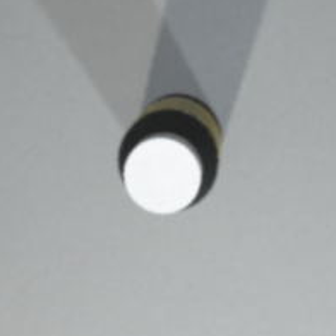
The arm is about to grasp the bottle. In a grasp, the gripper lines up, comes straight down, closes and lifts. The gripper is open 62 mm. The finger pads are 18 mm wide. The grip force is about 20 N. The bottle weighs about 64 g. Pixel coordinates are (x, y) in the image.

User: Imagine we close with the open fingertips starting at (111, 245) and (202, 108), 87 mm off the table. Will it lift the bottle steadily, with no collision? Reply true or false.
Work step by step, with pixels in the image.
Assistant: Way in: clear.
Between the pads: nothing. They close 5 mm short of it.
Answer: false
